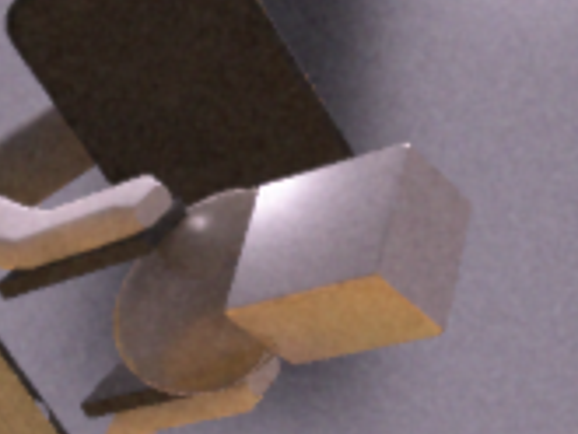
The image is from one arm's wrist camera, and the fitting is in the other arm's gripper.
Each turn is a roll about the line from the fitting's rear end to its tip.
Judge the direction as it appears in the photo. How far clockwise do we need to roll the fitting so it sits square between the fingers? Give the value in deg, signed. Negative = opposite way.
+23.9
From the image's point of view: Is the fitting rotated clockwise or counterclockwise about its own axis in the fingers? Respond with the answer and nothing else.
counterclockwise
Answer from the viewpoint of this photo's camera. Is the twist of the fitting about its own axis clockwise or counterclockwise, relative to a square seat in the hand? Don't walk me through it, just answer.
counterclockwise
